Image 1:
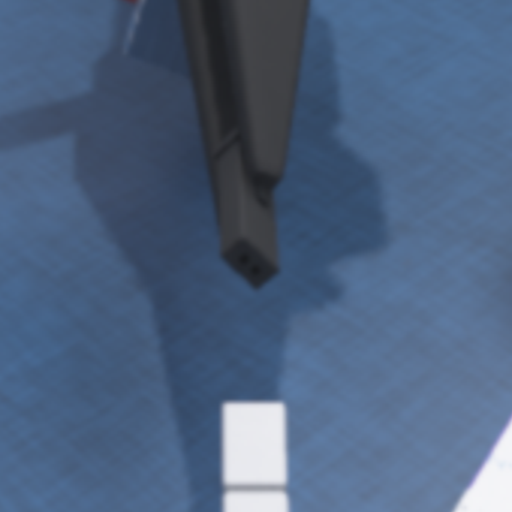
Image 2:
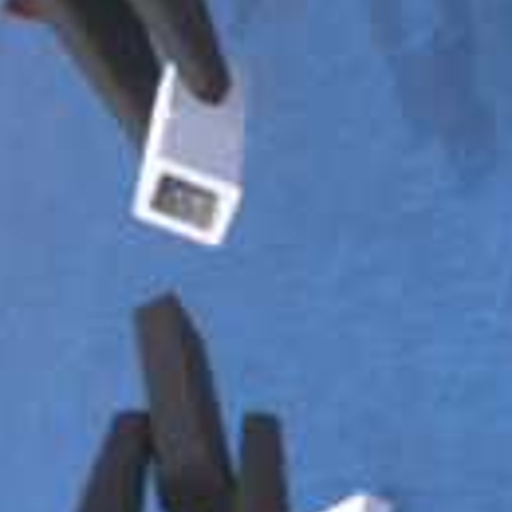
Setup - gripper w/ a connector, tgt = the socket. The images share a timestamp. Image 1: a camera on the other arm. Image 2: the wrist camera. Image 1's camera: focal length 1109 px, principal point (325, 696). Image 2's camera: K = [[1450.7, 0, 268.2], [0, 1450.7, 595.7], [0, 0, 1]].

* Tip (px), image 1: (250, 264)
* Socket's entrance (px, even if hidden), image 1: (254, 429)
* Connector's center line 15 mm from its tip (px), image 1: (247, 208)
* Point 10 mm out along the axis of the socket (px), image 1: (253, 372)
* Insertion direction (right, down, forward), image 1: [0.04, 0.91, -0.42]
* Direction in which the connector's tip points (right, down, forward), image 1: [0.07, 0.81, -0.58]
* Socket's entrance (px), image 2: (186, 202)
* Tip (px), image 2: (168, 327)
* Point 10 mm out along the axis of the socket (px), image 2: (181, 240)
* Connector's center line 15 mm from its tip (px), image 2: (185, 411)
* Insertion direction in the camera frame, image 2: [0.02, -0.65, 0.76]
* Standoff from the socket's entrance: 30 mm
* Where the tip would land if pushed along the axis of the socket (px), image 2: (187, 201)
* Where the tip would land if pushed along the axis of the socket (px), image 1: (253, 429)

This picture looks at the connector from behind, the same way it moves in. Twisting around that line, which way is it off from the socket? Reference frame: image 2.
Clockwise.

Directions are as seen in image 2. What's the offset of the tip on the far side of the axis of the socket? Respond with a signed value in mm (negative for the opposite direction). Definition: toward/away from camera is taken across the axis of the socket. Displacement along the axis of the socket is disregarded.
0

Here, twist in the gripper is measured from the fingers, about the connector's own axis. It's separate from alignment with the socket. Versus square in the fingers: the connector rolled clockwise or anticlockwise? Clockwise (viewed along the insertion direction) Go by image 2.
Anticlockwise

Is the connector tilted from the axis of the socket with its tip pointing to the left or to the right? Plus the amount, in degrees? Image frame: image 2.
Left, 11°

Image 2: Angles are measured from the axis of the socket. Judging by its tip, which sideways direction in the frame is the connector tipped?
Left
